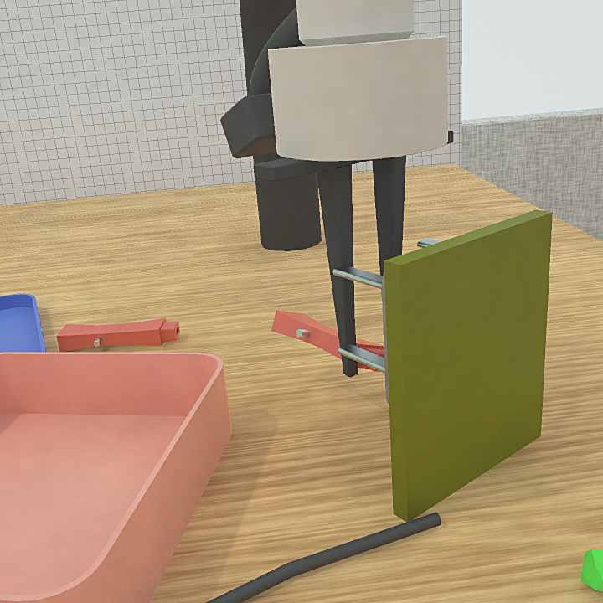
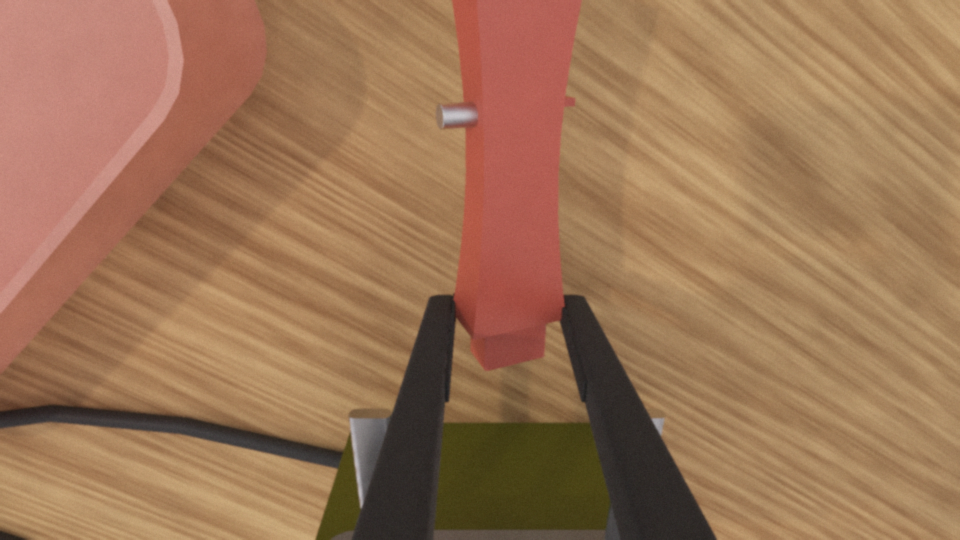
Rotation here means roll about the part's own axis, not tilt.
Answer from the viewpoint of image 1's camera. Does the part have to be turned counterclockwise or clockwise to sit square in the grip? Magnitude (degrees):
Counterclockwise, 22.7 degrees
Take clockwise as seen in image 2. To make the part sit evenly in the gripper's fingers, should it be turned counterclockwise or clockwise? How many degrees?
Clockwise, 22.7 degrees
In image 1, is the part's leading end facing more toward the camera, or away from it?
Toward
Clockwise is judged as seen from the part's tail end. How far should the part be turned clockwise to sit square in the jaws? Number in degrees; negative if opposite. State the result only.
22.7
